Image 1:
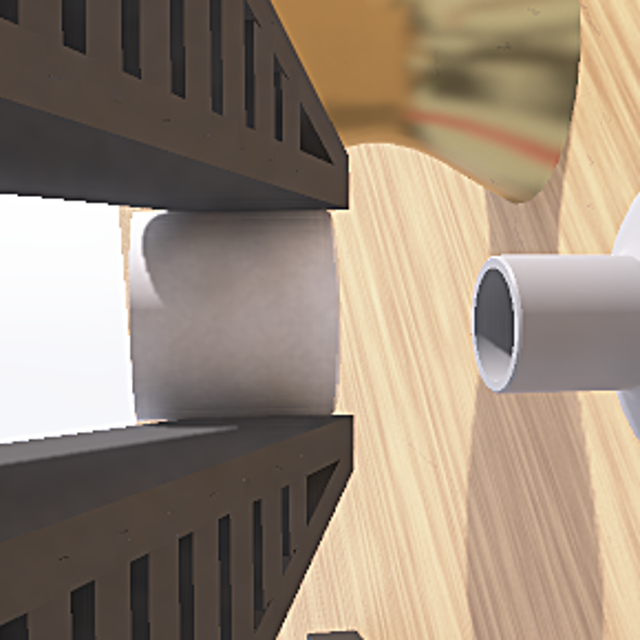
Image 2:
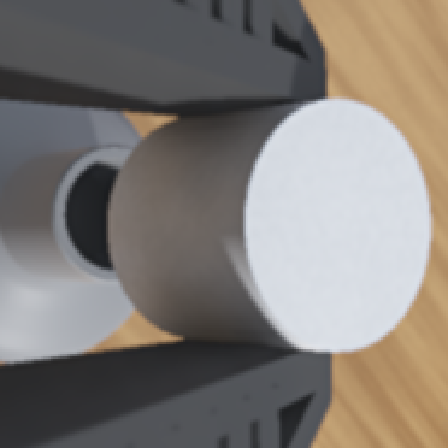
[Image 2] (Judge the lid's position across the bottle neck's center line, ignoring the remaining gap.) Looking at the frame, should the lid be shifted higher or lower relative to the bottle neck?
Higher
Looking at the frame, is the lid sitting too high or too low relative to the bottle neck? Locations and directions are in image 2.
Too low
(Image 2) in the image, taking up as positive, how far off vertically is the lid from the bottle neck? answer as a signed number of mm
-1 mm
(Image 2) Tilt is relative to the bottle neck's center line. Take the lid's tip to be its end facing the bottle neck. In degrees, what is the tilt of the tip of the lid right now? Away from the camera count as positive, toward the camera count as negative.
-8°
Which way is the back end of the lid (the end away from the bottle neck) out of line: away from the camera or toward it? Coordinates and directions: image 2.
Away from the camera
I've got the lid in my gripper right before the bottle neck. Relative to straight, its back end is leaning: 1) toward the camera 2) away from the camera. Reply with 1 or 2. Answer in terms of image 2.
2
